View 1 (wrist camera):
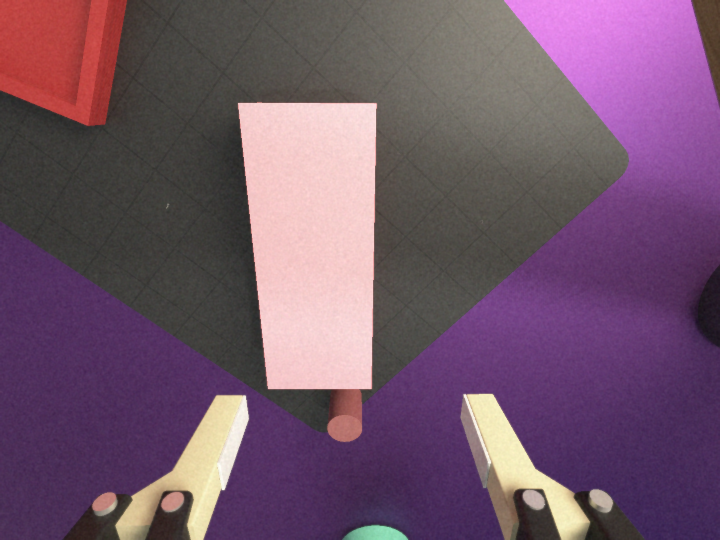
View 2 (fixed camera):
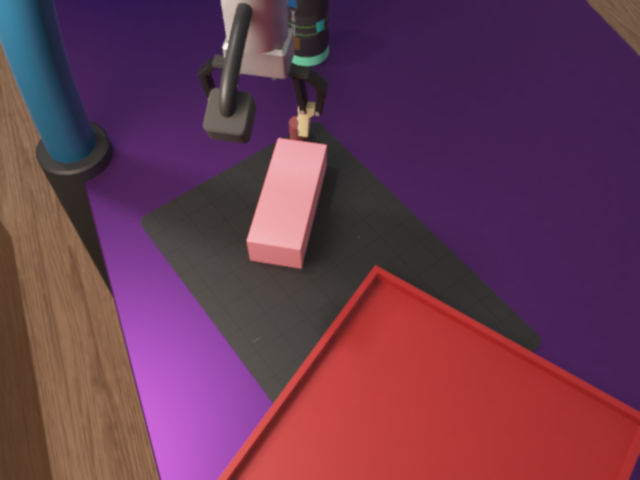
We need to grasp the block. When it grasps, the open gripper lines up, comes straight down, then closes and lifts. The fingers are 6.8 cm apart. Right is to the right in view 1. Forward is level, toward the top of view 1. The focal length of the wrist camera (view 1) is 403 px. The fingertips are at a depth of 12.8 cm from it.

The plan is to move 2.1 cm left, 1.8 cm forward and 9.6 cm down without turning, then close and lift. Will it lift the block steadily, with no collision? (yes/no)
yes

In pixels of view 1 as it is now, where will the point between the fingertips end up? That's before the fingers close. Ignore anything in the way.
(314, 250)

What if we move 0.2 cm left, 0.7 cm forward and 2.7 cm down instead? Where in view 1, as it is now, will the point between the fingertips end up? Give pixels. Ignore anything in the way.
(349, 342)

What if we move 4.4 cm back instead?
(355, 503)

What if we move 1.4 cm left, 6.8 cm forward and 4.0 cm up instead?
(262, 244)

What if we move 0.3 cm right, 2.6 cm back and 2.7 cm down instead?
(362, 411)

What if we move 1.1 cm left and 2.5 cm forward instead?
(315, 339)

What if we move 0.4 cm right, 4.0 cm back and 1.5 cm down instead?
(366, 460)

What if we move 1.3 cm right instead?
(394, 406)

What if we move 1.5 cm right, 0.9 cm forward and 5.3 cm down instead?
(390, 304)
